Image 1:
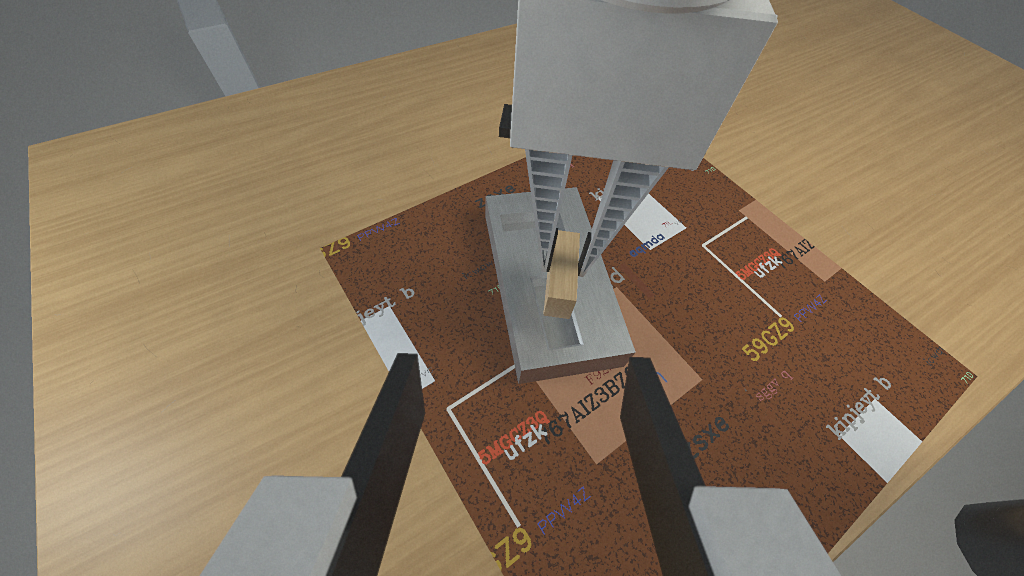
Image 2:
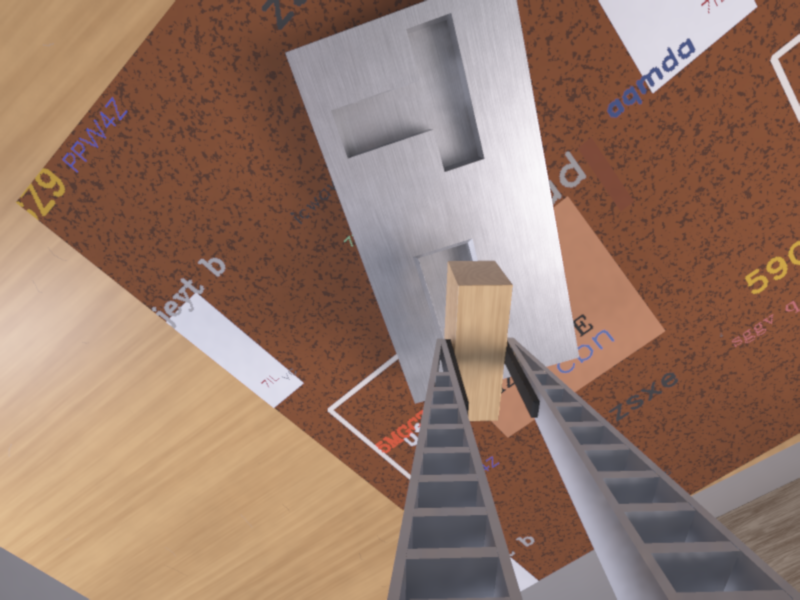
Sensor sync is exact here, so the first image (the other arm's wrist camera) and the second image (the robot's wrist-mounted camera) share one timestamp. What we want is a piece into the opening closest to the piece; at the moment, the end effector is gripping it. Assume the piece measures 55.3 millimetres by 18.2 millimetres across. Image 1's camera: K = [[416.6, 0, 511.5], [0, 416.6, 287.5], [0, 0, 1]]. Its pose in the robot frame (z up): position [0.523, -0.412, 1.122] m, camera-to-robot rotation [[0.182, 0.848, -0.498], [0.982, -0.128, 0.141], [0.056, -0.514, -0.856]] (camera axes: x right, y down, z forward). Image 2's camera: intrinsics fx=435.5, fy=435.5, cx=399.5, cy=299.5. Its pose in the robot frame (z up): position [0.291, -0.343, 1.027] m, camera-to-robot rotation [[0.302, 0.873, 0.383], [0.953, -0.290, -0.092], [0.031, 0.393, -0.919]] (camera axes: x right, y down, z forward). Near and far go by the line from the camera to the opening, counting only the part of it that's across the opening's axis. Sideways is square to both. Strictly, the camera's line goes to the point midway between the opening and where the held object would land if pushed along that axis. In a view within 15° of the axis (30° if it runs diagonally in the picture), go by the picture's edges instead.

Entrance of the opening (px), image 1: (555, 309)
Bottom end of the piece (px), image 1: (558, 283)
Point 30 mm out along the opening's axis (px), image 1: (561, 289)
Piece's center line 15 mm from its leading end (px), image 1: (562, 272)
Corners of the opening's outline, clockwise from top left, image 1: (532, 278), (560, 274), (580, 342), (549, 347)
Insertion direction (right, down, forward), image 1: [-0.06, 0.51, 0.86]
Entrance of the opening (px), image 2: (460, 310)
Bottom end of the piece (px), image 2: (466, 325)
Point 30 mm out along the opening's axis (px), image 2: (472, 340)
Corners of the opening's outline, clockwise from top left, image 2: (418, 259), (468, 243), (498, 356), (452, 369)
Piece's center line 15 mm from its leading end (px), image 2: (473, 342)
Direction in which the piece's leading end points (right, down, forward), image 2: [-0.03, -0.39, 0.92]
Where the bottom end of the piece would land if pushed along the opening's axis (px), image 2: (456, 298)
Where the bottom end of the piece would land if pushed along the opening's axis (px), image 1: (553, 302)
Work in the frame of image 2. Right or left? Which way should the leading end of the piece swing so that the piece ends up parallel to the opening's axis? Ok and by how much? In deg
0°
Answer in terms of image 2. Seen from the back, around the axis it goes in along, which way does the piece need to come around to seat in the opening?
Counterclockwise
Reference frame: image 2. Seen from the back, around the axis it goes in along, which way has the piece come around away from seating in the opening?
Clockwise
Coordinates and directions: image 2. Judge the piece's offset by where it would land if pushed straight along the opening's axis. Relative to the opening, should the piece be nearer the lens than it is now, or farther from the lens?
Farther
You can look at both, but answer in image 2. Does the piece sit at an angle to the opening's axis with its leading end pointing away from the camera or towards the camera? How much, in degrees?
0°
